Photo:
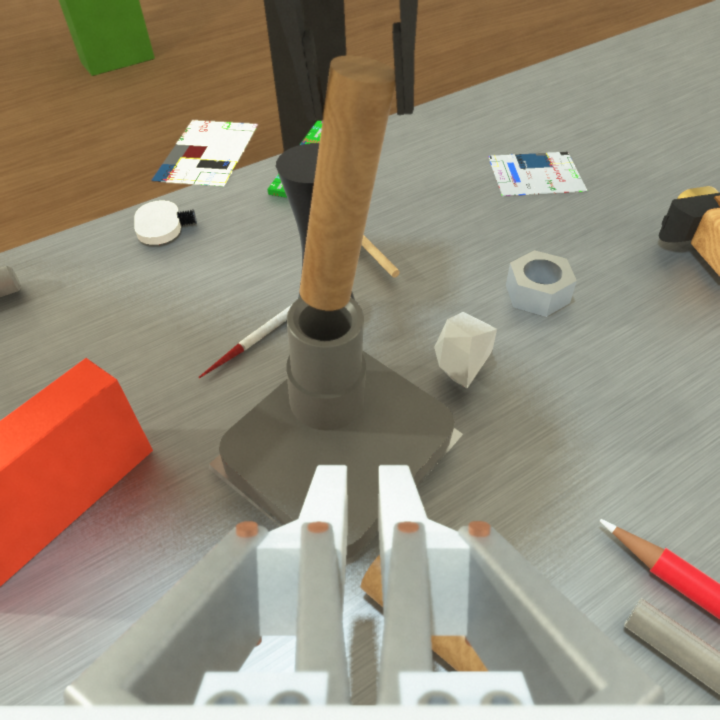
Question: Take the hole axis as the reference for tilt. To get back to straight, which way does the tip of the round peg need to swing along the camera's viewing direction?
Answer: Away from the camera
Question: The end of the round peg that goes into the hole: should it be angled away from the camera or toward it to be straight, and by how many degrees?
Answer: Away from the camera, 6°
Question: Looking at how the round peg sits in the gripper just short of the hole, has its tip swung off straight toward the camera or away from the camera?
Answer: Its tip has swung 6° toward the camera.
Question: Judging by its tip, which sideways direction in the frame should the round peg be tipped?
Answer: Right
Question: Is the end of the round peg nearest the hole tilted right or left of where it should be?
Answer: left
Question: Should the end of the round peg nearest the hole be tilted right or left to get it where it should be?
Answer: right
